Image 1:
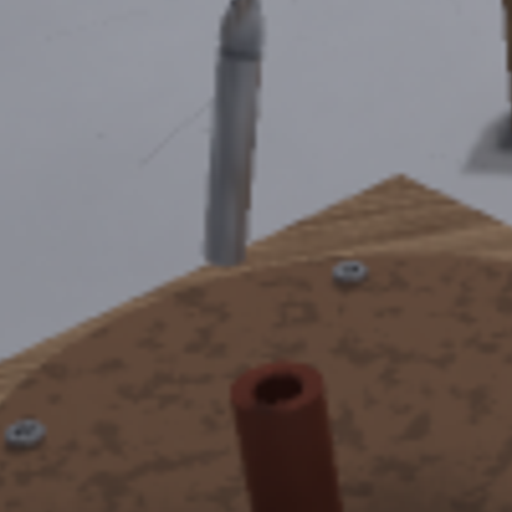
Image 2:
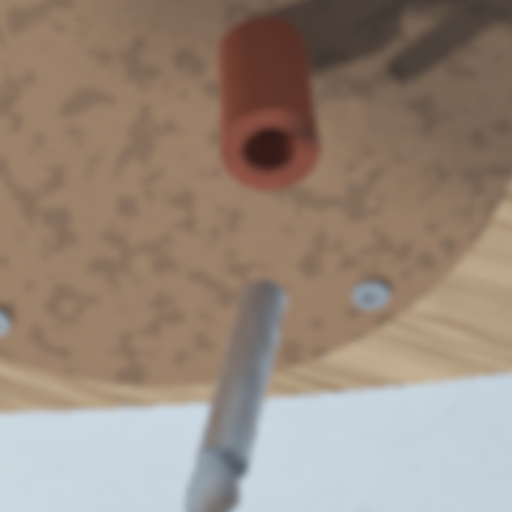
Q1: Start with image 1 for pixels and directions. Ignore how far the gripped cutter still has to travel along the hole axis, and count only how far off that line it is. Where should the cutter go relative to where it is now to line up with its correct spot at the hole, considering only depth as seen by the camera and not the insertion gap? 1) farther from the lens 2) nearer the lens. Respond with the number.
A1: 2
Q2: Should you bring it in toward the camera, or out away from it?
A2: In toward the camera
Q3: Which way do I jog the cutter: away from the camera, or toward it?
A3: toward
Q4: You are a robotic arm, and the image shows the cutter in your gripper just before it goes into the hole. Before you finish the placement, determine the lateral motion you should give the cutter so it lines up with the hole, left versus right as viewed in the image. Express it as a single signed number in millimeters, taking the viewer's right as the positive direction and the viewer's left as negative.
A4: +3.7 mm
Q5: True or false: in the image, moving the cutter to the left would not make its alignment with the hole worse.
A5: False
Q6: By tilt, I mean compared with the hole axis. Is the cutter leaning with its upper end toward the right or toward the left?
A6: Its upper end is leaning toward the right.
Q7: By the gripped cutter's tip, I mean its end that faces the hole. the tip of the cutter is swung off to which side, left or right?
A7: left
